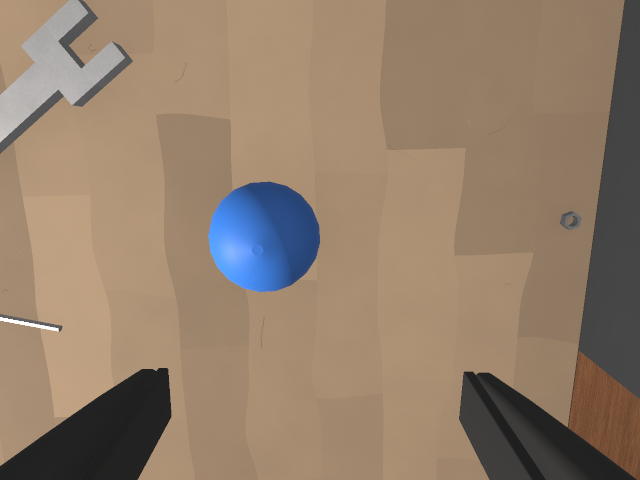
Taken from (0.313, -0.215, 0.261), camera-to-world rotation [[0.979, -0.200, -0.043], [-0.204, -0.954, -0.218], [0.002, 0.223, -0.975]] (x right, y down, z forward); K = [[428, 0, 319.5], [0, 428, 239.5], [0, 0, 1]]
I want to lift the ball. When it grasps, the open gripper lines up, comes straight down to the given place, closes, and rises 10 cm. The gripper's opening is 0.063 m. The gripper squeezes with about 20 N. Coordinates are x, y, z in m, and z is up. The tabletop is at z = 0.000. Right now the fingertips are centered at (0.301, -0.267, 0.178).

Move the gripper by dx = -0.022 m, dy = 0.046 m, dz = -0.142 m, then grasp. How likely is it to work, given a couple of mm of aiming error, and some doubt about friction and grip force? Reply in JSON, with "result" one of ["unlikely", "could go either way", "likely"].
{"result": "unlikely"}

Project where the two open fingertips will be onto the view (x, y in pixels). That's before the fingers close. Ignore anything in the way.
(198, 166) and (319, 168)

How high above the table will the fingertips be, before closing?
0.036 m
